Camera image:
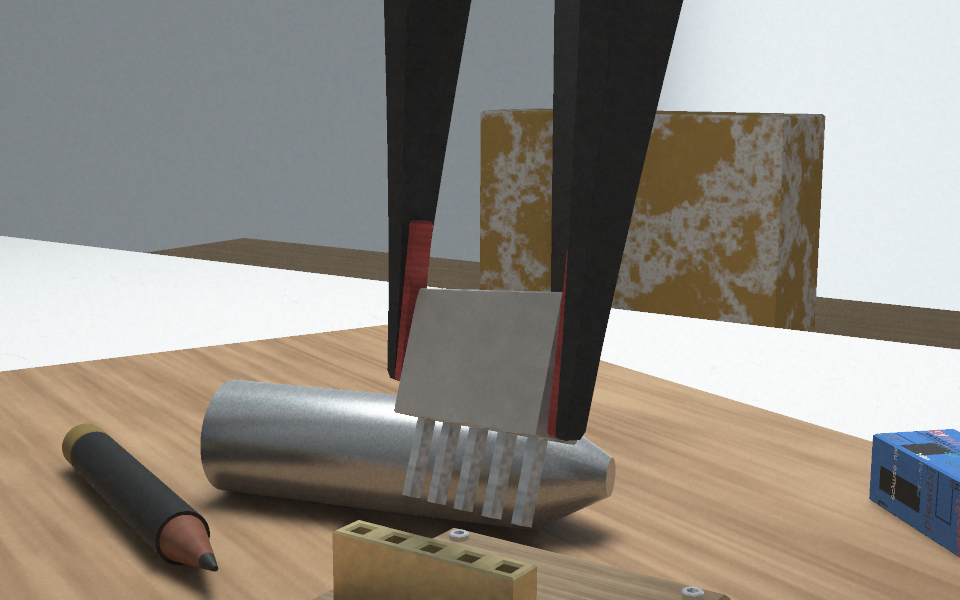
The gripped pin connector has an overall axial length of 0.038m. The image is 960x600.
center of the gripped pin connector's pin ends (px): (463, 510)
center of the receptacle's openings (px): (431, 546)
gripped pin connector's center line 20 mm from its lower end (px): (485, 396)
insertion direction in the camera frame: [0.00, 0.98, 0.18]
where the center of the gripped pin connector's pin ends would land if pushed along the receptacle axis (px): (463, 556)
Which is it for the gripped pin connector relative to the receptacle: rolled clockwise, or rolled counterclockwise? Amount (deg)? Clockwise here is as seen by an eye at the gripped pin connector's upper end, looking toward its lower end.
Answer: 20° clockwise
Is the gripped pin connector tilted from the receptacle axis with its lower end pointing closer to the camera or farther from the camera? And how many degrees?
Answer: 17° closer
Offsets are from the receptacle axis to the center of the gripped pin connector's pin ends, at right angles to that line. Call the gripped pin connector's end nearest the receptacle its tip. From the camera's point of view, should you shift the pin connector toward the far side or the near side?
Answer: The far side
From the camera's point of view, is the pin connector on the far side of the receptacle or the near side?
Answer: The near side
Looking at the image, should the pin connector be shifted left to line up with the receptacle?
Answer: Yes
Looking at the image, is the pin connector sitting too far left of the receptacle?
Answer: No
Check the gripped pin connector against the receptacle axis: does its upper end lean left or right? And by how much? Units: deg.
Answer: 11° right
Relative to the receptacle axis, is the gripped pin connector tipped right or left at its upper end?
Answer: right
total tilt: 20°
